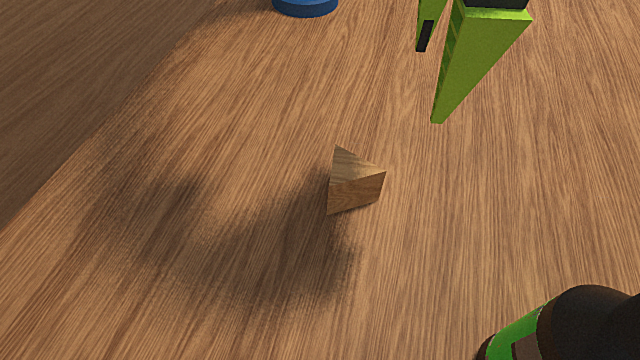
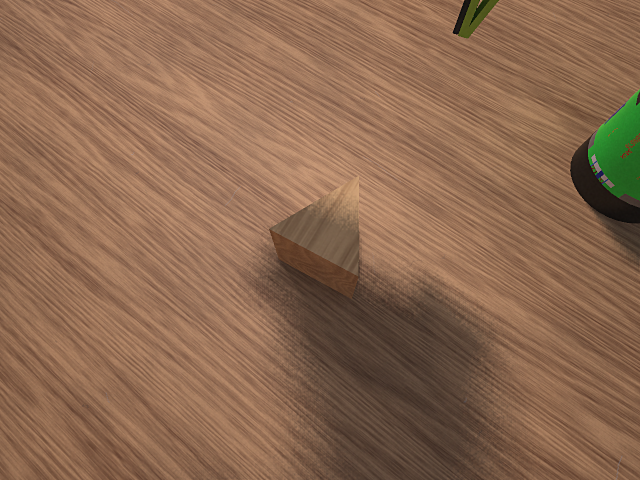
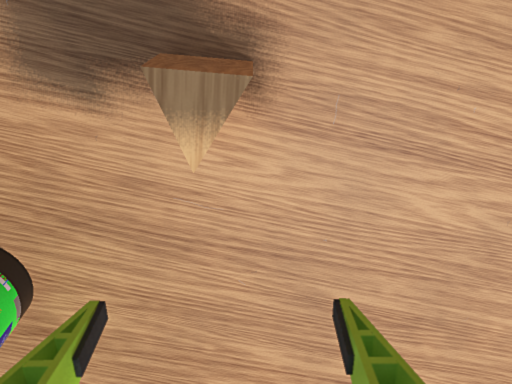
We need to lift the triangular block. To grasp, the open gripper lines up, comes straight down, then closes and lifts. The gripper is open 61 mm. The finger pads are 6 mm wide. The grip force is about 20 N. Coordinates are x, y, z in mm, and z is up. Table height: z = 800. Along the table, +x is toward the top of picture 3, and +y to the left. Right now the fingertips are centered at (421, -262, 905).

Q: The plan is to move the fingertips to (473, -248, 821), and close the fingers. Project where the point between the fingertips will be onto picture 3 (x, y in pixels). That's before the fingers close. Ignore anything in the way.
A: (195, 66)

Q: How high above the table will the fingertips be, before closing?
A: 21 mm

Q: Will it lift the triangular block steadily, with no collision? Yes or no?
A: Yes
